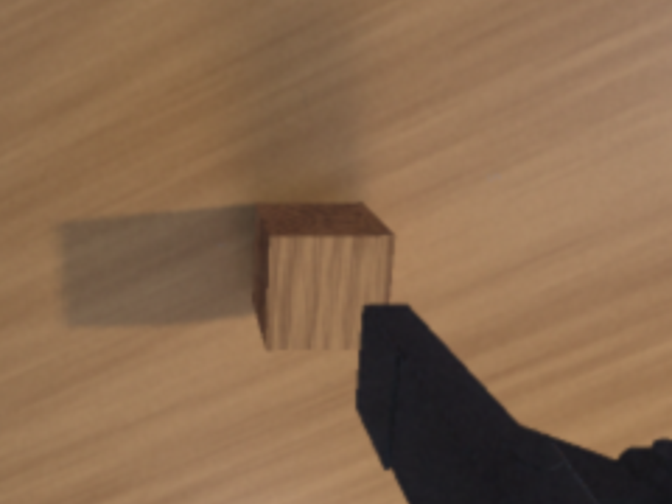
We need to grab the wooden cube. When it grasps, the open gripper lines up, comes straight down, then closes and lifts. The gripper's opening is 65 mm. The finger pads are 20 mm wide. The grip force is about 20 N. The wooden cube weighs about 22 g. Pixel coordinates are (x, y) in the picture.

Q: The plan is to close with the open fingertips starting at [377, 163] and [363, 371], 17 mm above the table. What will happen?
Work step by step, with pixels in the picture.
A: Way in: clear.
The fingers overlap it by 16 mm from their tips.
Width at the pads: 33 mm
Once gripped, the pads press on it head-on.
Weight: about 22 g
Center of mass: [316, 272], 13 mm horizontally from the middle of where it's gripped
The pads can hold that.
Answer: It's held firmly, and lifts cleanly.
